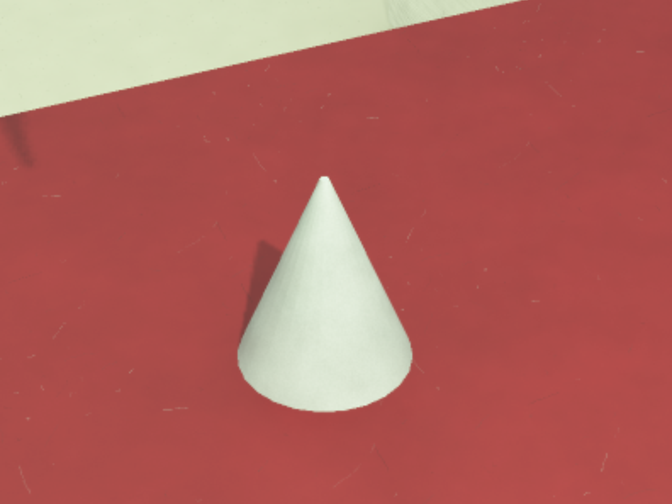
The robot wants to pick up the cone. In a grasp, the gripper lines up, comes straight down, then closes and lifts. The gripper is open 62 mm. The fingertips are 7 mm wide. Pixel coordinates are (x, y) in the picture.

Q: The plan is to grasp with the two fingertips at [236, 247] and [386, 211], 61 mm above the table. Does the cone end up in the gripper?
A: Yes
